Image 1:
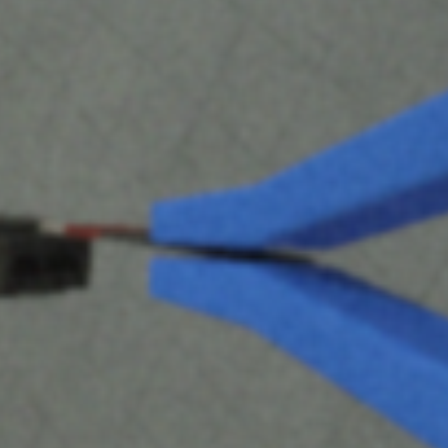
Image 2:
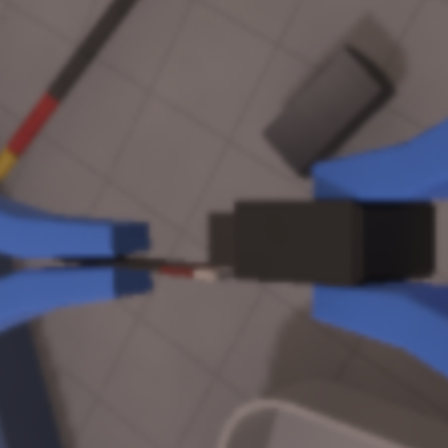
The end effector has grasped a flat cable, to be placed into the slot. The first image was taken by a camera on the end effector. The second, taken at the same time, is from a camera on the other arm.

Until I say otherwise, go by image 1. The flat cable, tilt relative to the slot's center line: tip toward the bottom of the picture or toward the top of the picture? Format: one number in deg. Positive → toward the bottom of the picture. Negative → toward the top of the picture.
-2.5

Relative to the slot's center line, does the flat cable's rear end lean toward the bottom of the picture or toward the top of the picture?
Down

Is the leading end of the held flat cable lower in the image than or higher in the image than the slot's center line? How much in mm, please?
Higher, 5 mm

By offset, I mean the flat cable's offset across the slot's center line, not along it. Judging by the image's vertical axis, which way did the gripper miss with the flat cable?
Up

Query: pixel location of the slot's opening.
(49, 264)

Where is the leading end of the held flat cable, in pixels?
(70, 224)

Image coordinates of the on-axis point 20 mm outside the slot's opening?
(173, 281)

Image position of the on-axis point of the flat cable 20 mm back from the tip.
(196, 245)

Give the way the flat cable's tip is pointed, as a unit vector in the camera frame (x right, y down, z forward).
[-0.65, -0.11, 0.76]

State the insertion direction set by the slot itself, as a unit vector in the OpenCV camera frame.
[-0.65, -0.07, 0.76]

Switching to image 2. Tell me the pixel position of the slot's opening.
(243, 237)

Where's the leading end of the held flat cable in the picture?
(240, 274)

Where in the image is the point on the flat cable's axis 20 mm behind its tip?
(133, 262)

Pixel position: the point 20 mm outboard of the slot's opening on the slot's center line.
(135, 234)

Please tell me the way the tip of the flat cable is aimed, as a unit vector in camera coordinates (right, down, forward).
[0.72, 0.06, -0.69]

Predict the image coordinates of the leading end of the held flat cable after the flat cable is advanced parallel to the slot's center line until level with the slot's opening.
(250, 274)

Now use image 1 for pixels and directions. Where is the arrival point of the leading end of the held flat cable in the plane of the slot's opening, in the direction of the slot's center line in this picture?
(60, 223)

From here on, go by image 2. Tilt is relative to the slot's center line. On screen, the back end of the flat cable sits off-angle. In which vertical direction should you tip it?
Down
